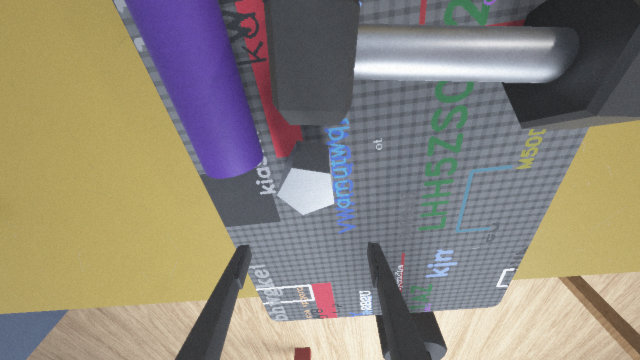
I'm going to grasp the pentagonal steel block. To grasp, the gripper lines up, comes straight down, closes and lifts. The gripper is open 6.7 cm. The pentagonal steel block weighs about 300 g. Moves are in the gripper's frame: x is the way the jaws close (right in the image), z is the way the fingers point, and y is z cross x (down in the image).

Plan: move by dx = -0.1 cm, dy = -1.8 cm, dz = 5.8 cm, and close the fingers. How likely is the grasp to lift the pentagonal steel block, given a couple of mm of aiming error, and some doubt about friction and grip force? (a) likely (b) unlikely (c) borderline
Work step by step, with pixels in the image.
Open fingertips: [264, 171] and [355, 169]
Their height above the table: 1.3 cm
Way in: clear.
The fingers overlap it by 2.7 cm from their tips.
Width at the pads: 3.6 cm
Once gripped, the pads press on it head-on.
Weight: about 300 g
Center of mass: [308, 175], 0.1 cm horizontally from the middle of where it's gripped
The pads can hold that.
Answer: a

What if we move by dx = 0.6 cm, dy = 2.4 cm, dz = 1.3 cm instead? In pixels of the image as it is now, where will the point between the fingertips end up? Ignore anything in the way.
[320, 256]
